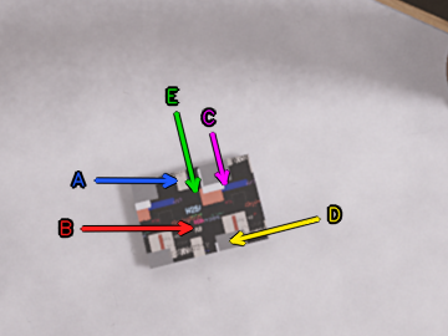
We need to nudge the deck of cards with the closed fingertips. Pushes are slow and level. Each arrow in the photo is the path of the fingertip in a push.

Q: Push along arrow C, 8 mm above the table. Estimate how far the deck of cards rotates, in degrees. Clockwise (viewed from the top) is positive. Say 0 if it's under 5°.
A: 14

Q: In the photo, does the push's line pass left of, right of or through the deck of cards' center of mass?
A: Right of it

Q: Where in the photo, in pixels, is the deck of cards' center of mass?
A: [200, 211]

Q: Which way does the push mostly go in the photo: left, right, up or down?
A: down

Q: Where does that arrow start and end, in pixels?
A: From [212, 134] to [224, 182]
